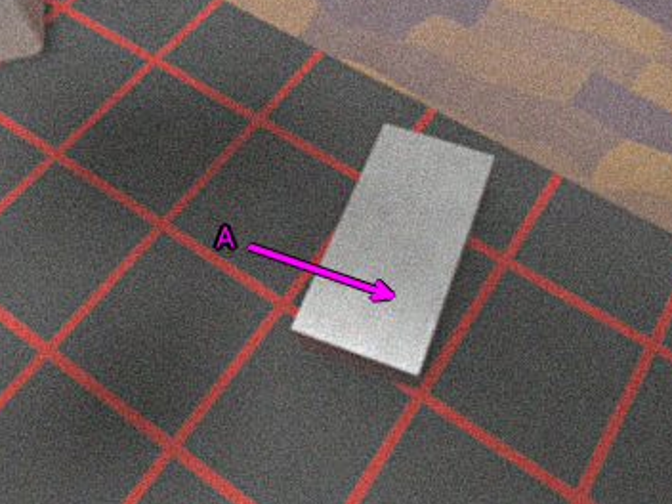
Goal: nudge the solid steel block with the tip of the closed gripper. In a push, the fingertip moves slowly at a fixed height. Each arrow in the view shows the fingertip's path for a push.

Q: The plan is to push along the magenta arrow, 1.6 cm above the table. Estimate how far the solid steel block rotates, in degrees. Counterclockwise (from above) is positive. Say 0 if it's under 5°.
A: 38
